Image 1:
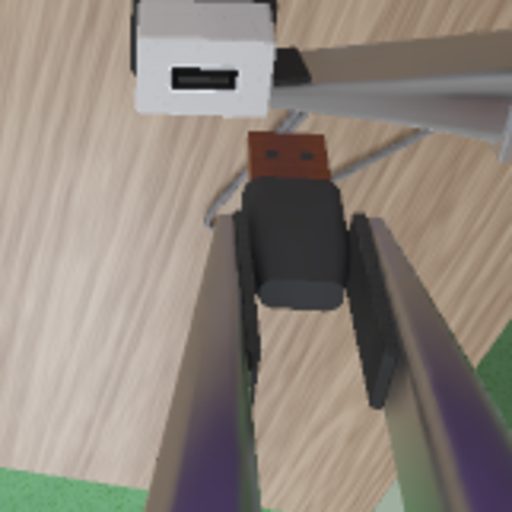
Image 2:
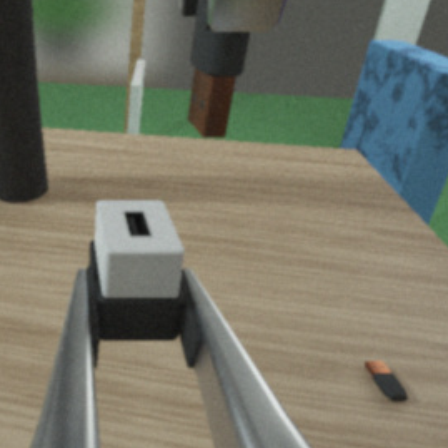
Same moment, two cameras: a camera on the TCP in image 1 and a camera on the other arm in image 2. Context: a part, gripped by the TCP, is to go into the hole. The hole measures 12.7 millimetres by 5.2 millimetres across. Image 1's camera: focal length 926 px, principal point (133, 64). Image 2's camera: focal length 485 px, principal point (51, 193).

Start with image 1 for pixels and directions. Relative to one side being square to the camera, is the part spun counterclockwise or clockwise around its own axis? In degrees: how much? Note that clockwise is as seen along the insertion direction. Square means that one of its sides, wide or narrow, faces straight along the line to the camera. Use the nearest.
Clockwise, 11 degrees
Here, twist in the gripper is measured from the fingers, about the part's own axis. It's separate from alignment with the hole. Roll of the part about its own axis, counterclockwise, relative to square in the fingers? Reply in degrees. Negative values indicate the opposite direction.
0
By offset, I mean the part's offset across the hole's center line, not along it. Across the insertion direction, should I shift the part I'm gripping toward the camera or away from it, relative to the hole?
I should shift it away from the camera.
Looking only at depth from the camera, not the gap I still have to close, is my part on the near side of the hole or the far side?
It's on the near side.
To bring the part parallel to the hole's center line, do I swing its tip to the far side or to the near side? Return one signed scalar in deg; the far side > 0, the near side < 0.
-1
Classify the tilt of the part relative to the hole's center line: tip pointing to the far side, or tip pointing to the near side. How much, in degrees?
Far side, 1 degree
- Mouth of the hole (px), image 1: (203, 79)
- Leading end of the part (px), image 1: (284, 142)
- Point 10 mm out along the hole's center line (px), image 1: (205, 112)
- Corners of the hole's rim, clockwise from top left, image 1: (171, 66), (238, 68), (236, 90), (170, 88)
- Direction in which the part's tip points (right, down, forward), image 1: [0.06, -0.57, 0.82]
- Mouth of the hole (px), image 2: (137, 223)
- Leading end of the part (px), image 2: (205, 128)
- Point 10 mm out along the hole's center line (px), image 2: (140, 187)
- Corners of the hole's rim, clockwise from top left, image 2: (123, 211), (143, 211), (151, 236), (130, 236)
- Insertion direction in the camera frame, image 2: [0.00, 0.89, 0.45]
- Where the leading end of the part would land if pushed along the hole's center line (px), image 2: (187, 249)
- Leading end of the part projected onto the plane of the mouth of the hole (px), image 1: (269, 38)
